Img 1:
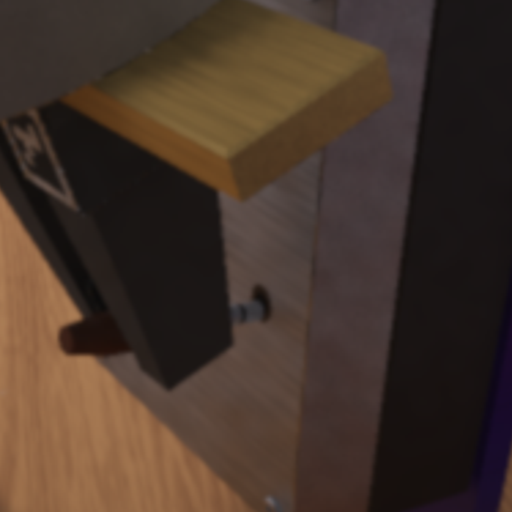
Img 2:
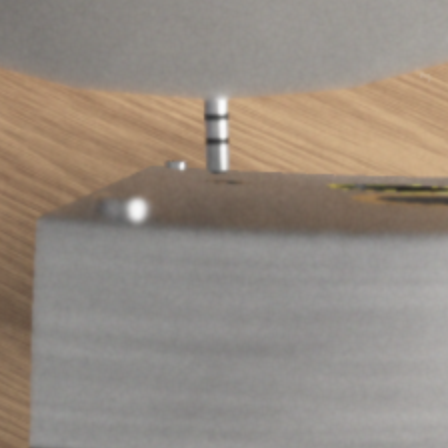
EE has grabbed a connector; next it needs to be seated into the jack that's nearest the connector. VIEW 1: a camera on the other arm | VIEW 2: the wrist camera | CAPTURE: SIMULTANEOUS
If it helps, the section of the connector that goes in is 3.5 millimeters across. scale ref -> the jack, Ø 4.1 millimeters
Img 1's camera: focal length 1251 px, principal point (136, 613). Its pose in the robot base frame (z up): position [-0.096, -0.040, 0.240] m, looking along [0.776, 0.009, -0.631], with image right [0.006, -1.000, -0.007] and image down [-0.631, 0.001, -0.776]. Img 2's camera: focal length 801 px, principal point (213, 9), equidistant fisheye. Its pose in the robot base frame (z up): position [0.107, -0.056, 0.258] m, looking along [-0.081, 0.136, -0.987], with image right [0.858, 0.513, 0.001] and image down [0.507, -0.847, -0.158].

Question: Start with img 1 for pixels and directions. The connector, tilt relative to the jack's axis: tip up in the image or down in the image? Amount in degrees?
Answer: Down, 4°

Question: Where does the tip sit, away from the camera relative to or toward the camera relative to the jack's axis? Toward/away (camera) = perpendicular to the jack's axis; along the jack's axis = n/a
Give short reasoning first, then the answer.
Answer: Img 1: tip at (259, 311), jack at (261, 303)
Img 2: tip at (218, 172), jack at (227, 182)
Let g be the gap along the axis, d the offset away from img 1's camera, and s the offset downward in img 1
s ≈ 1.2 mm
In img 1 it looks 0.7 mm out along the axis: 0.87 g + 0.5 d = 0.7
In img 2 it looks -1.5 mm across the axis (right is positive): 0.86 d - 0.51 s = -1.5
Solving: g = 1.4 mm, d = -1.0 mm
So: Toward

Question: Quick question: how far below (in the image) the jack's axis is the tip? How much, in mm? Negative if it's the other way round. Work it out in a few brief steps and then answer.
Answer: Tip at (259, 311), jack at (261, 303)
Gap along the axis ≈ 1.3 mm
Pushed straight in, it lands at (265, 309)
Its miss has a component of 7.0 px down in the image
Scale that way ≈ 5.74 px/mm
Offset = 7.0 / 5.74 = 1.2 mm
So: 1.2

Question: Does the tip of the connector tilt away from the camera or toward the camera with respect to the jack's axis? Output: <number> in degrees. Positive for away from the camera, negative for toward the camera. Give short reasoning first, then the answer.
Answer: Tip at (259, 311)
30 mm back along its center line: (116, 332)
If it were straight, that would be at (107, 348)
The difference has a component of 9.6 px toward the camera
At about 2.34 px/mm, that's 9.6 / 2.34 = 4.1 mm
Its rear end leans asin(4.1 / 30) = 8° that way, so its tip points away from the camera
So: 8
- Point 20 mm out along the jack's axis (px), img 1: (162, 327)
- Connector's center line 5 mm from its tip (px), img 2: (217, 138)
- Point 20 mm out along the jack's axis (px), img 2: (235, 44)
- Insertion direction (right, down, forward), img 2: [-0.05, 0.99, -0.16]
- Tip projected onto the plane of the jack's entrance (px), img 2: (217, 181)
